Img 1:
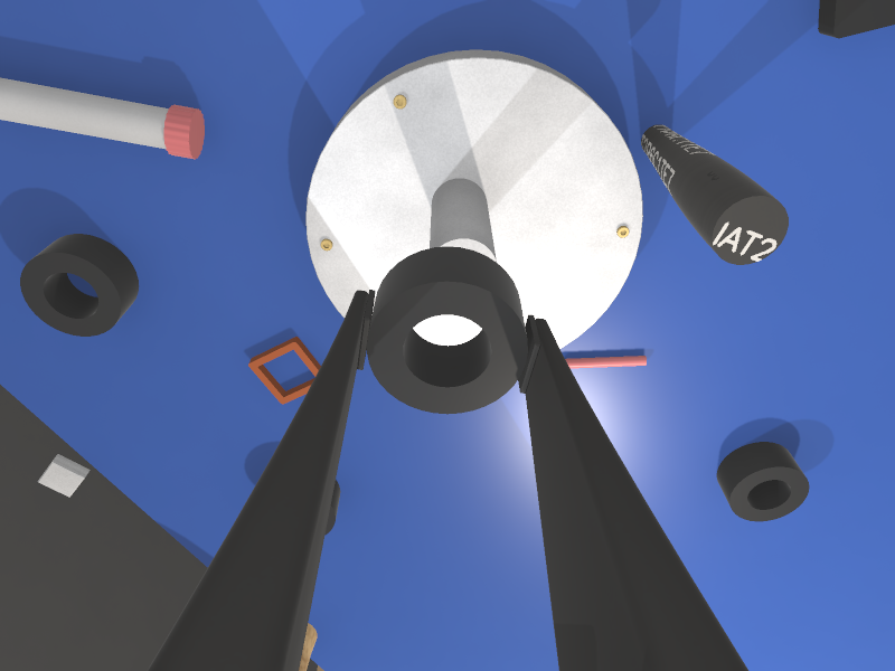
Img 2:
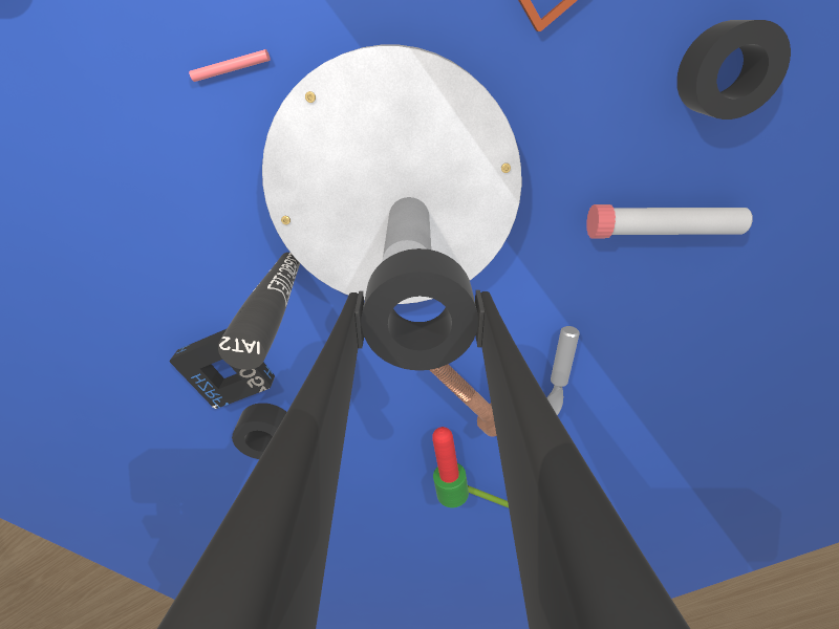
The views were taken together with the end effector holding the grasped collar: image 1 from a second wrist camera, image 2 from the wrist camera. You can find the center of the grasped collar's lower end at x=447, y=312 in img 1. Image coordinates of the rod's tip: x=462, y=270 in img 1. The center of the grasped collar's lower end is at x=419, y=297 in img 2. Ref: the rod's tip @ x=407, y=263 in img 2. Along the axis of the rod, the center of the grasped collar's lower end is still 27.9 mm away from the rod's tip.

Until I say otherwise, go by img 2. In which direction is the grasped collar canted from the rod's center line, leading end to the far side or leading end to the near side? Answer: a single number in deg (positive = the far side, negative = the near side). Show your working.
Leading end at x=419, y=297
10 mm back along its center line: x=419, y=311
If it were straight, that would be at x=419, y=311
The difference has a component of 0.5 px to the near side
At about 2.39 px/mm, that's 0.5 / 2.39 = 0.2 mm
Its rear end leans asin(0.2 / 10) = 1° that way, so its leading end points to the far side
So: 1
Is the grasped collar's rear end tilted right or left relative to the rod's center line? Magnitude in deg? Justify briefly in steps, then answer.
Leading end at x=419, y=297
10 mm back along its center line: x=419, y=311
If it were straight, that would be at x=419, y=311
The difference has a component of 0.2 px right
At about 2.82 px/mm, that's 0.2 / 2.82 = 0.1 mm
Its rear end leans asin(0.1 / 10) = 1° that way, so its leading end points left
So: 1 degree right
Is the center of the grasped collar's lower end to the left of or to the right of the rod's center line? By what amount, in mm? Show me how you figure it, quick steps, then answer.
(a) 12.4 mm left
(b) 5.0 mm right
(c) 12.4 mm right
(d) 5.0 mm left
Leading end at x=419, y=297, rod at x=407, y=263
Gap along the axis ≈ 27.9 mm
Pushed straight on, it lands at x=418, y=264
Its miss has a component of 11.7 px right
Scale that way ≈ 2.36 px/mm
Offset = 11.7 / 2.36 = 5.0 mm
So: b
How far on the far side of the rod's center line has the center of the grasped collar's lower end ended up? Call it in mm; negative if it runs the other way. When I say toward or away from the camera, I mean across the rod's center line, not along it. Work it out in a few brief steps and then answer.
Img 2: leading end at x=419, y=297, rod at x=407, y=263
Img 1: leading end at x=447, y=312, rod at x=462, y=270
Let g be the gap along the axis, d the offset away from img 2's camera, and s the offset to the right in img 2
s ≈ 5.0 mm
In img 2 it looks 12.4 mm out along the axis: 0.44 g + 0.9 d - 0.03 s = 12.4
In img 1 it looks 11.1 mm out along the axis: 0.45 g - 0.86 d - 0.24 s = 11.1
Solving: g = 27.9 mm, d = 0.3 mm
So: 0.3
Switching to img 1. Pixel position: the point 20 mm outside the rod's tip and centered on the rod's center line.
x=464, y=302
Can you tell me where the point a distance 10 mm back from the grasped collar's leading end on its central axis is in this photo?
x=447, y=332
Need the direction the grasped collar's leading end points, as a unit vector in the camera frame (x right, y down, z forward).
[0.01, -0.55, 0.83]
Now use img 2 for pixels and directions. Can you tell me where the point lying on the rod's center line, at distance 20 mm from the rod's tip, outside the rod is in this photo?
x=406, y=286
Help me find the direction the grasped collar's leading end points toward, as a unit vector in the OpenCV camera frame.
[-0.01, -0.52, 0.85]
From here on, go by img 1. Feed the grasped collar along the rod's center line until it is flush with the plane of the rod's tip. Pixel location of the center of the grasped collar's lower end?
x=447, y=266
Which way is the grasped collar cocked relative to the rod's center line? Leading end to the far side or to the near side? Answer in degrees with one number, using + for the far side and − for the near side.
-1
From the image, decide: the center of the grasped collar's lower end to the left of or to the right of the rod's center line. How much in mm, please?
4.8 mm left
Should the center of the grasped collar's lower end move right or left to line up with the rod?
right
